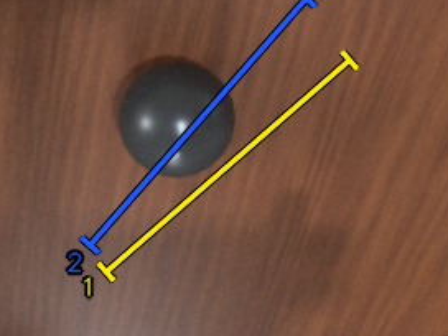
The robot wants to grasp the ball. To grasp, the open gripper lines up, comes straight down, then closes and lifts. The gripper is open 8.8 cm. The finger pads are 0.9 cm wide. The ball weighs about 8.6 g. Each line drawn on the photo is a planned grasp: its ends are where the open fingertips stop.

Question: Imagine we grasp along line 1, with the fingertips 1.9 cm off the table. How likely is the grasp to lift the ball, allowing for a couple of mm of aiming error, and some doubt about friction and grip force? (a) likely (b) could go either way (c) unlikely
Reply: c
